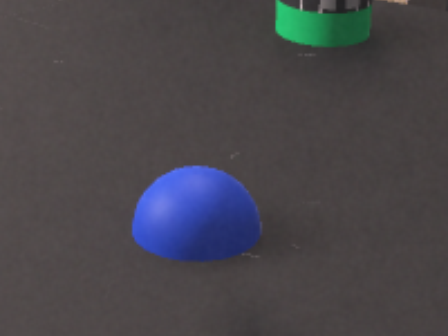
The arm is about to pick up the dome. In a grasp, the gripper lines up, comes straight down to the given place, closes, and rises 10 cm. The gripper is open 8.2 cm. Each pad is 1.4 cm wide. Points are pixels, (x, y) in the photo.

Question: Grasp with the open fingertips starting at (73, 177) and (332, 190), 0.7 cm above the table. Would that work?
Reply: No.
